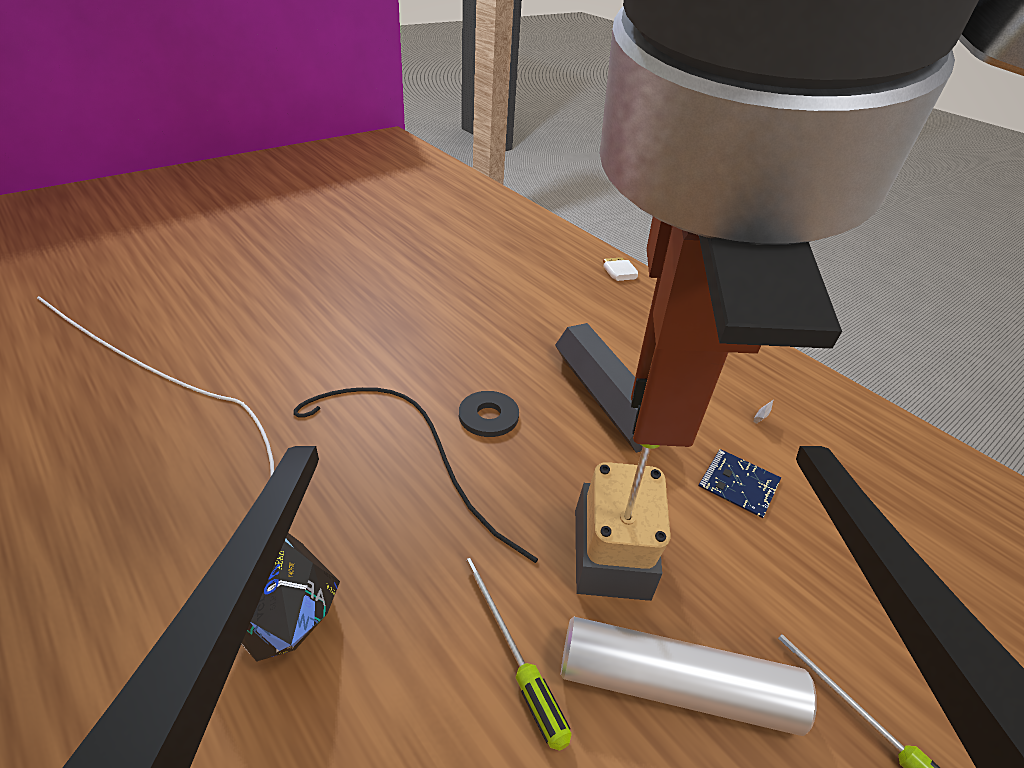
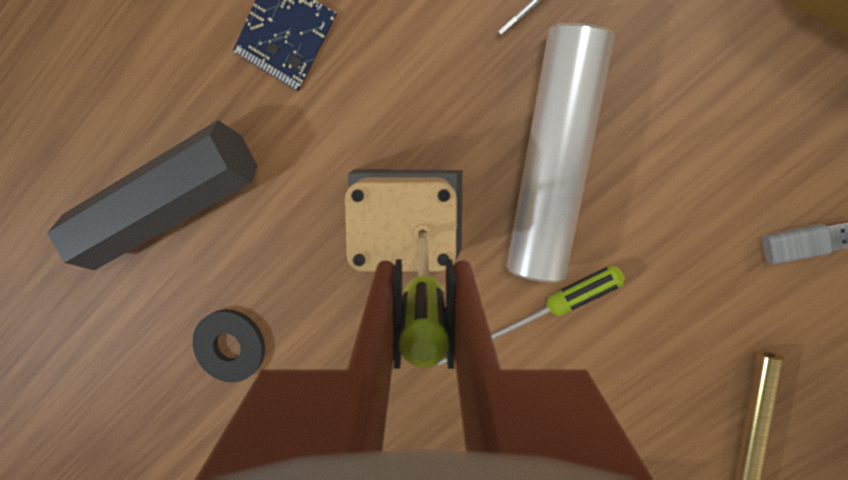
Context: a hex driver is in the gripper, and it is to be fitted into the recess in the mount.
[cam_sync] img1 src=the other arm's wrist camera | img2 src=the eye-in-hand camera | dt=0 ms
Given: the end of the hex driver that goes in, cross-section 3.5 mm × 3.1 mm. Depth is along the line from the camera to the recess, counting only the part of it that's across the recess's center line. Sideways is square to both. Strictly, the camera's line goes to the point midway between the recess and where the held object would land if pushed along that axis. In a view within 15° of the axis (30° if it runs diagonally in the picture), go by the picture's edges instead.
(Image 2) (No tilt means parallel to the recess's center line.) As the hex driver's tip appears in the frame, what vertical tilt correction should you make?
Tip tilted down
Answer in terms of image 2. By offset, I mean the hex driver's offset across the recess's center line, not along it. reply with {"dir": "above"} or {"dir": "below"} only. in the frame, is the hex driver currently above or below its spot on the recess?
{"dir": "below"}
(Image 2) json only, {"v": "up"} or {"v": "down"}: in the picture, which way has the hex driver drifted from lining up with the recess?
{"v": "down"}
